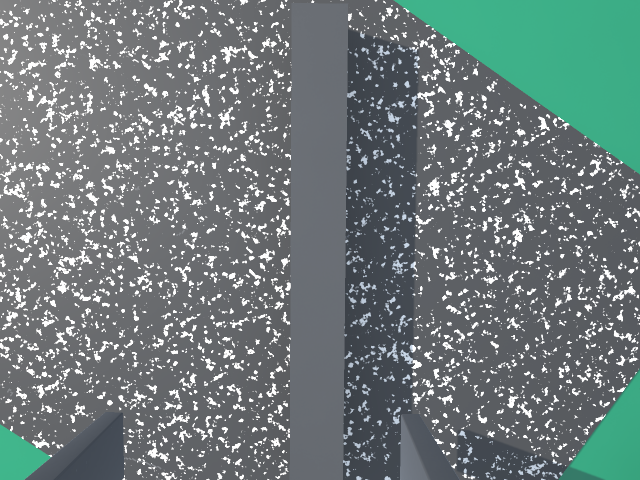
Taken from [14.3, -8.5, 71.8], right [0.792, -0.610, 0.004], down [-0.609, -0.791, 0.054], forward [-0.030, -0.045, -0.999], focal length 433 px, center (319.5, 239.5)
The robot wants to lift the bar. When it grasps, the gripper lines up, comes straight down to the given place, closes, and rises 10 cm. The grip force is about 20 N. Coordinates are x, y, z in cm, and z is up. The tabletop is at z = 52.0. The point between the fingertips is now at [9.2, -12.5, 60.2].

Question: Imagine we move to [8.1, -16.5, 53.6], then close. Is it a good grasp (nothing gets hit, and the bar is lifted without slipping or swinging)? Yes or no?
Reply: Yes

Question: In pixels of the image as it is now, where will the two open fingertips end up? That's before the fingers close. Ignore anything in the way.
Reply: [229, 451] and [405, 452]

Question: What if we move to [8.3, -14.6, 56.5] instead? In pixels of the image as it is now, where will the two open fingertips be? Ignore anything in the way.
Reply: [185, 450] and [394, 452]

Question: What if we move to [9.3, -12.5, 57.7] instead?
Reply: [158, 404] and [388, 406]

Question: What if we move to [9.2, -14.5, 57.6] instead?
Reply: [195, 449] and [421, 451]

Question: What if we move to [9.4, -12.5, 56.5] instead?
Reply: [173, 389] and [385, 390]

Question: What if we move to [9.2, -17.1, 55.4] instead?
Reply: [252, 471] and [447, 472]
